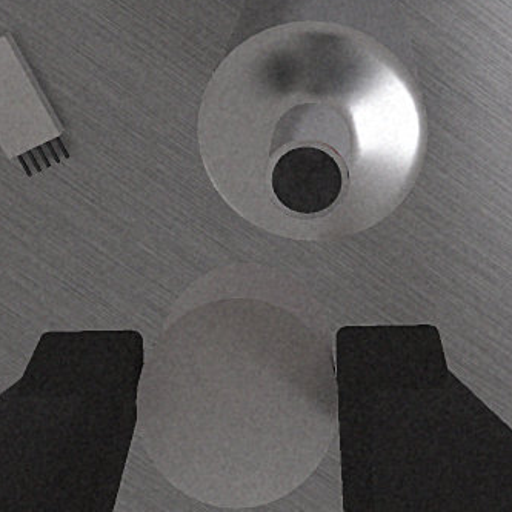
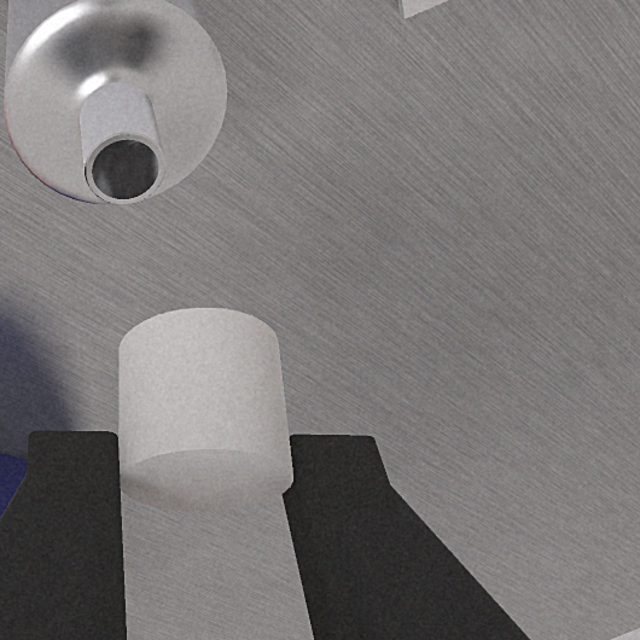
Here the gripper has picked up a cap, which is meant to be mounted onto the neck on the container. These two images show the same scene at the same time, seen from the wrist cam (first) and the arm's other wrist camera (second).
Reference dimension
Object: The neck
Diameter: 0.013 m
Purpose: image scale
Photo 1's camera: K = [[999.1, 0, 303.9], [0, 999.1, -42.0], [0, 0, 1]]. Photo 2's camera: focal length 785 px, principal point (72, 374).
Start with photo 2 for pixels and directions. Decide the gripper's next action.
Swing the cap's back end 7° right and 15° towards the camera, pivoting on its leading end. Shift the cap 5.0 mm left. Then guide it straight on.
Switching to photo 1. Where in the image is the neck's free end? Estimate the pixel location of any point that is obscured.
(306, 180)
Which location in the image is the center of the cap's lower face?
(245, 350)
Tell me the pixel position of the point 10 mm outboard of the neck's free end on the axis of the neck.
(303, 208)
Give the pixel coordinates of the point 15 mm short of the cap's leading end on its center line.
(238, 395)
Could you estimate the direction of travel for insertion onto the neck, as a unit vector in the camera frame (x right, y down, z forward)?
[0.05, -0.18, 0.98]
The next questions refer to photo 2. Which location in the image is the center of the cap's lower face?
(197, 349)
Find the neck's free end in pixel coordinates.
(125, 170)
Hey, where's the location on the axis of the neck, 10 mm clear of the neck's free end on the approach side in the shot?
(131, 205)
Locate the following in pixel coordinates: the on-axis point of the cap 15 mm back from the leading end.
(203, 467)
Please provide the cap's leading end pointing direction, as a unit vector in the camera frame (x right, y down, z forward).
[0.03, -0.88, 0.48]
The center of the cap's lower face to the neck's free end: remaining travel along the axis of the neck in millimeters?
43.2 mm
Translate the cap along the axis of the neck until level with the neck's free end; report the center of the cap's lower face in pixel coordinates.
(156, 160)
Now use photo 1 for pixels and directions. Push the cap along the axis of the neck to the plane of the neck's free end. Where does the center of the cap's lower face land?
(275, 190)
